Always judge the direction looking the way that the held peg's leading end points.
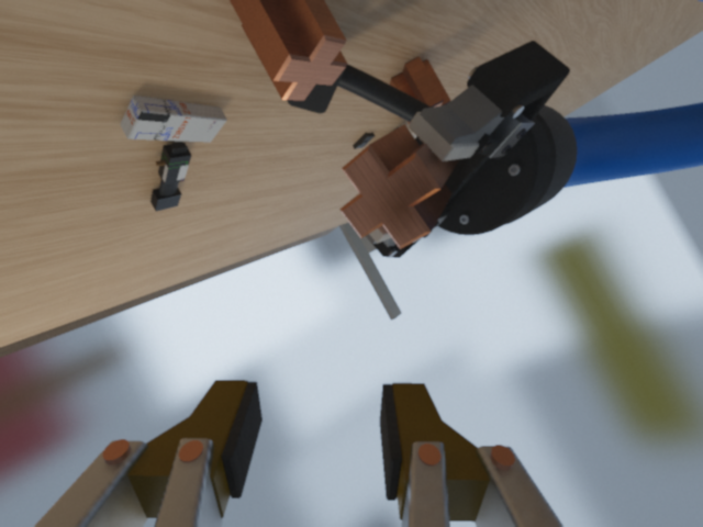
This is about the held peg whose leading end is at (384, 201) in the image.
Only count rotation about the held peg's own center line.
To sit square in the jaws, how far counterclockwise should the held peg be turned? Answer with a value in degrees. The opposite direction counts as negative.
-17.7
